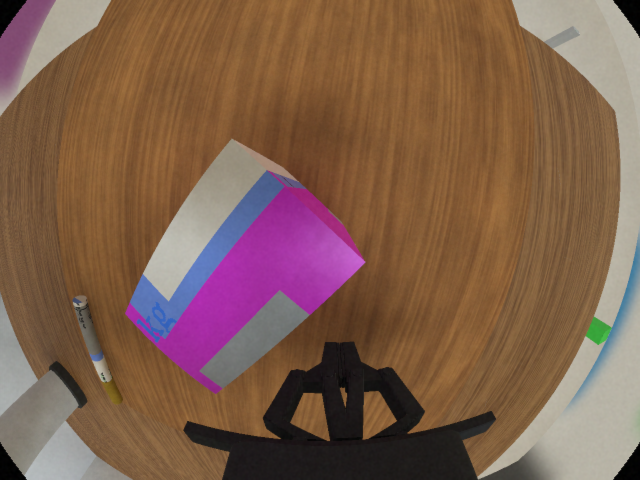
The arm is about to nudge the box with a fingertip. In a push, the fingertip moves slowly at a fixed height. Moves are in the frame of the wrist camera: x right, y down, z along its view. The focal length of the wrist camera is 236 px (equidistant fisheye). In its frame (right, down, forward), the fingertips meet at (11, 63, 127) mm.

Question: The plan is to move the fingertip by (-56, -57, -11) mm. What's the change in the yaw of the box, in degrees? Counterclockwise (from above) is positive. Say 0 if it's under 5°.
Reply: -47

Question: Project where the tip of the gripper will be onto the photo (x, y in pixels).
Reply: (233, 251)

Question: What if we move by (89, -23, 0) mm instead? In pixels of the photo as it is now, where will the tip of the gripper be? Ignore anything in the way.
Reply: (473, 300)
